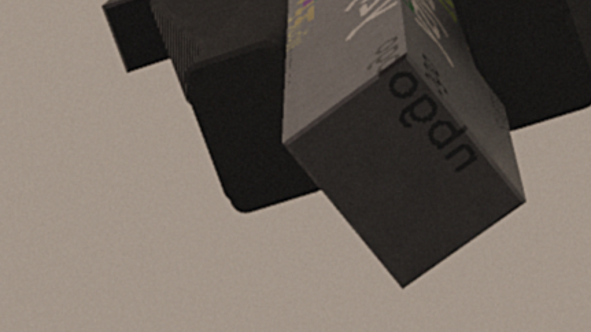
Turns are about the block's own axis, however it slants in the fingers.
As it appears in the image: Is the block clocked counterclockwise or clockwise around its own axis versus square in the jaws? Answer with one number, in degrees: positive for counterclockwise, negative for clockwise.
17
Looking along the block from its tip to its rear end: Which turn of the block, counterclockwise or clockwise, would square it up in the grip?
Clockwise
